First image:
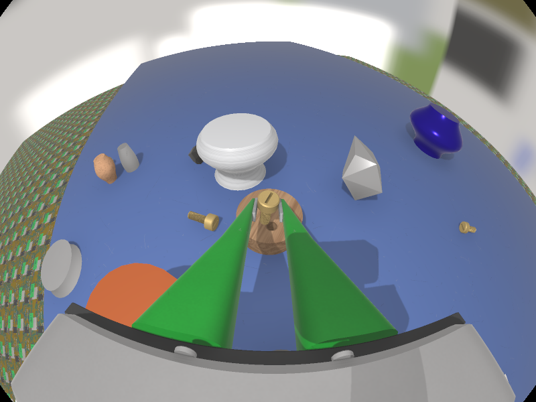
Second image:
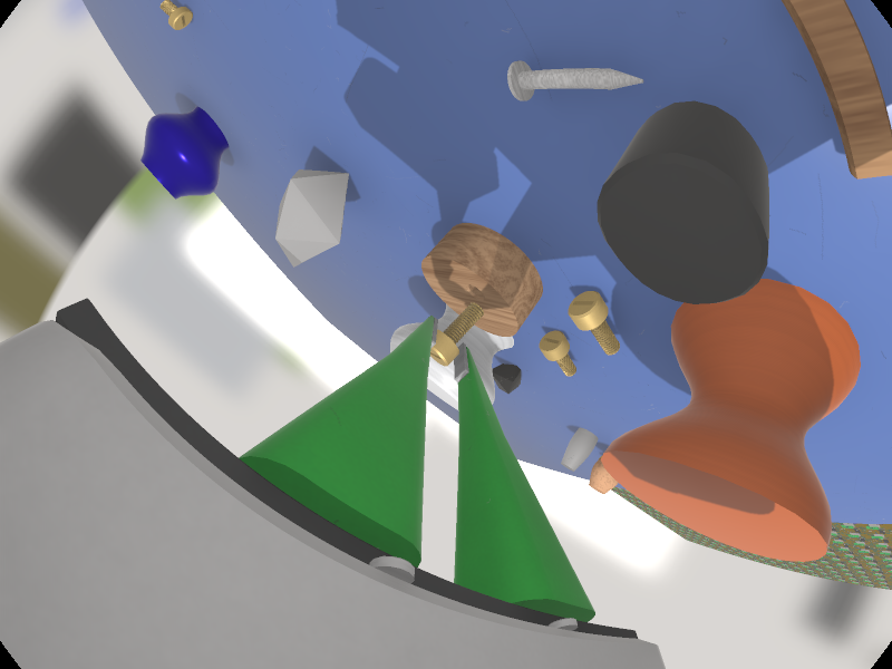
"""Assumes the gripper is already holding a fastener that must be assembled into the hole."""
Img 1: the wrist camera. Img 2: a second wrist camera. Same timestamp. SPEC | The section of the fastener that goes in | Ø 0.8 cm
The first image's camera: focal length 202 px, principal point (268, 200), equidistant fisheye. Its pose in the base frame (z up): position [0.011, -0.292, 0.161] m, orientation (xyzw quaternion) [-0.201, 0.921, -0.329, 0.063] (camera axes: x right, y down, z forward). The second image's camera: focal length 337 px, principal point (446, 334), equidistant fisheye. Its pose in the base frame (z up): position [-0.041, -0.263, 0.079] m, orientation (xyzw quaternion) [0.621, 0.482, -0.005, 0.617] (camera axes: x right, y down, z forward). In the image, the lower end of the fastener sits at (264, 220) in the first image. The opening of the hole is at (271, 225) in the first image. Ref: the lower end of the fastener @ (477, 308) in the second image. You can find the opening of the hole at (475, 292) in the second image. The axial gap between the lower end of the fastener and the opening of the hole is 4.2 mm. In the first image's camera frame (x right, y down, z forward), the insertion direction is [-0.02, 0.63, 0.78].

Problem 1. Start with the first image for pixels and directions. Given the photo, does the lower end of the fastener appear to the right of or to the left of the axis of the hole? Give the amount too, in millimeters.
left, 5.9 mm
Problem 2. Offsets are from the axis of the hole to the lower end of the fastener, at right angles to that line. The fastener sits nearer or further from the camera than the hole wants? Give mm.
Further, 1.5 mm.
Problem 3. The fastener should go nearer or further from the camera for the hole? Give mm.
Nearer, 1.5 mm.
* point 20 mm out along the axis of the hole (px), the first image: (272, 210)
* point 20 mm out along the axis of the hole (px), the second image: (448, 326)
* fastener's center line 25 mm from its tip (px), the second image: (439, 348)
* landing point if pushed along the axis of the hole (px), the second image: (482, 301)
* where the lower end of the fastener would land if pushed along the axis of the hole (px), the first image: (264, 223)
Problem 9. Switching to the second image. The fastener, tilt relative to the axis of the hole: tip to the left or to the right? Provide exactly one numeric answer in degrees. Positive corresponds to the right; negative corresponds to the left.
5
